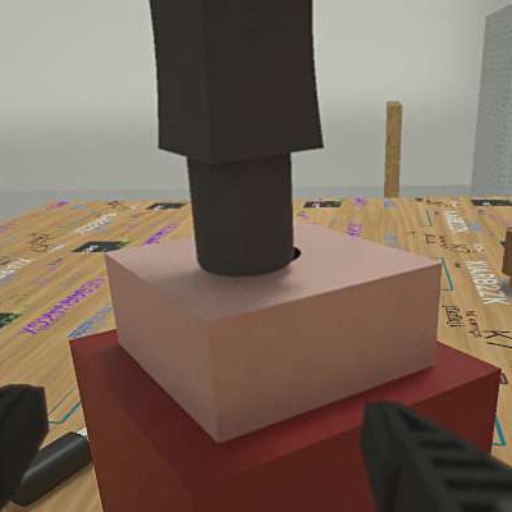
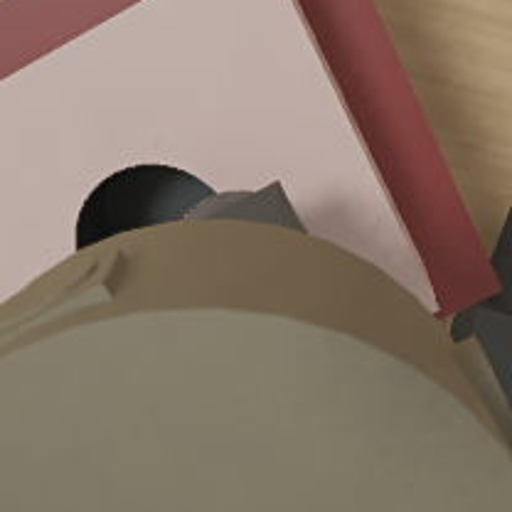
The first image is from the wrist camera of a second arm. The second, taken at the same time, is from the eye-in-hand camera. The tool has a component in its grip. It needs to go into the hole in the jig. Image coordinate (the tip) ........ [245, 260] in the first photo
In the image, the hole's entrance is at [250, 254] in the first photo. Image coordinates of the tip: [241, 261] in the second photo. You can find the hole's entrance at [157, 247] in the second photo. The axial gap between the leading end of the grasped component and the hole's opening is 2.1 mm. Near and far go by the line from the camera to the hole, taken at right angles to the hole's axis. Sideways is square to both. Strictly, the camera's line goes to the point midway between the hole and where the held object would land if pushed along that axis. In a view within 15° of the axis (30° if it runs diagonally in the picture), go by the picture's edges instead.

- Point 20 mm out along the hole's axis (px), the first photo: [245, 166]
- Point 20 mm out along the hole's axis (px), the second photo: [135, 288]
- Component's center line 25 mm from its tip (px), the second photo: [237, 317]
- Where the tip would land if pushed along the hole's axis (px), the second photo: [242, 257]
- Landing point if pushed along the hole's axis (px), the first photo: [246, 270]

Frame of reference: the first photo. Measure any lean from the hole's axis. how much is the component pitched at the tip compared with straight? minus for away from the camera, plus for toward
-2°

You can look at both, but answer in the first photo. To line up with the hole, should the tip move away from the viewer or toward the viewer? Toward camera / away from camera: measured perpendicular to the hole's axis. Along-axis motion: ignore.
Away

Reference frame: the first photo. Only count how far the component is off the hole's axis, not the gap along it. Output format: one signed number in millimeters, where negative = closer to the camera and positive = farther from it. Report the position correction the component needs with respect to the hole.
12.3

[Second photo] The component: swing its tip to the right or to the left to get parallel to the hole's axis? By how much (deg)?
2 deg right

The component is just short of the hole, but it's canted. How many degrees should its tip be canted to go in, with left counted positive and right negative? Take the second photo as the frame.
-2°
